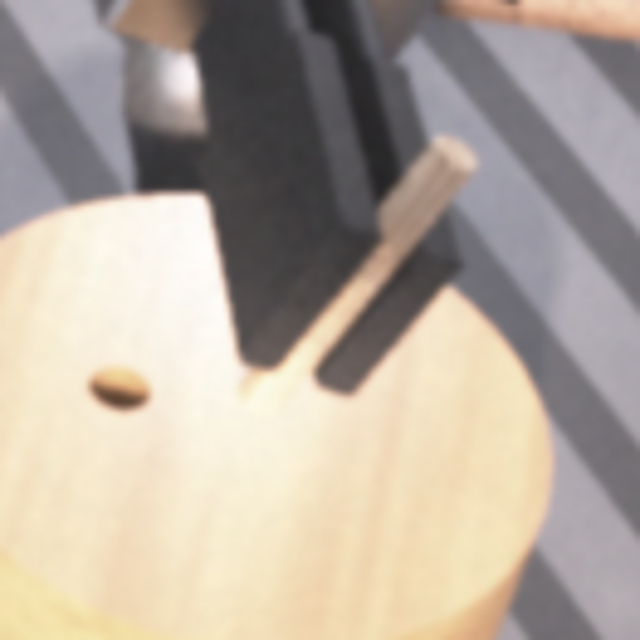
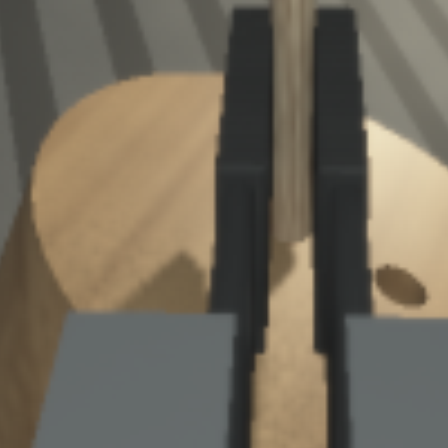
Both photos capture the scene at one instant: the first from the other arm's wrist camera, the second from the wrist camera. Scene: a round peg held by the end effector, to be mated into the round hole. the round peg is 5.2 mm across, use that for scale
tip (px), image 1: x=254, y=401
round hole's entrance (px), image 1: x=120, y=389
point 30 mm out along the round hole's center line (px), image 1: x=163, y=191
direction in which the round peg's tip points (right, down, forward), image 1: [-0.37, 0.65, 0.66]
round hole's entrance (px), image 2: x=400, y=286
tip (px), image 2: x=291, y=232
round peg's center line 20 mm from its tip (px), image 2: x=293, y=91
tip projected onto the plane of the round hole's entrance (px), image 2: x=288, y=238
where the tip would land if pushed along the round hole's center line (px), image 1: x=253, y=407
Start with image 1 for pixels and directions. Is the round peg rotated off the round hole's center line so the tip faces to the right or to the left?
left
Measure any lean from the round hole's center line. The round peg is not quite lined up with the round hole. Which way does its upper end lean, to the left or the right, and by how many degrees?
To the right, 19°
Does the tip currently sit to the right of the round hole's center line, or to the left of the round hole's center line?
right
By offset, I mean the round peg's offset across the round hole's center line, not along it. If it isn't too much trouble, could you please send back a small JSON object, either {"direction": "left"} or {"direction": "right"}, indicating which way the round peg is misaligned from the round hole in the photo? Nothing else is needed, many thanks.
{"direction": "right"}
